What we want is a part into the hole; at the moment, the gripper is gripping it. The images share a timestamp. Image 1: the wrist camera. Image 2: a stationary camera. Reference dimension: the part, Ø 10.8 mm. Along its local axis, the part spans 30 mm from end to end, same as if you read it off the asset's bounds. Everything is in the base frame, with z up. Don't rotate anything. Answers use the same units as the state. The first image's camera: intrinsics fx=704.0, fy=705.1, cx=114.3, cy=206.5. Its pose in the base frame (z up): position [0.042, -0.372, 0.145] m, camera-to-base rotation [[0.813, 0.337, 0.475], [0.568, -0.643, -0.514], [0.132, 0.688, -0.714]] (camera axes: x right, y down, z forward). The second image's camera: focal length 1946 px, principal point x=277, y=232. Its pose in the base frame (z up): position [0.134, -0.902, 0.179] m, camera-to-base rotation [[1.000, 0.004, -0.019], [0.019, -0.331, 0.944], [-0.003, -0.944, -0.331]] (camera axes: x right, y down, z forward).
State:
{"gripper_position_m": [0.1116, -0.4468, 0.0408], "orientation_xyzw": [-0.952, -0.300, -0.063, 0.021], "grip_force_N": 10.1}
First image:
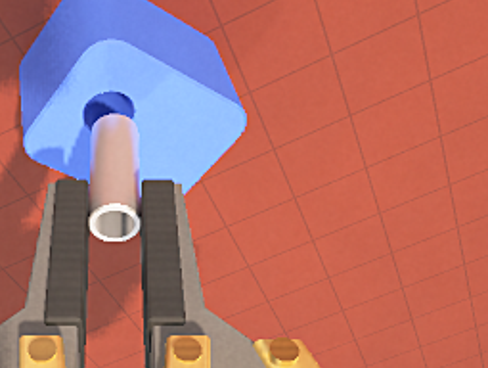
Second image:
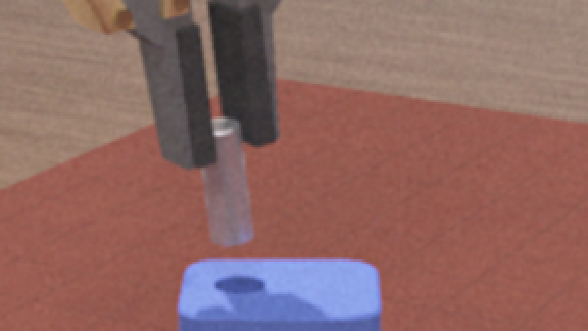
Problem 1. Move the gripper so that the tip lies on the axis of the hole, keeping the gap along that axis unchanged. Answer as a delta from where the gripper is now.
[0.0020, -0.0025, 0.0000]
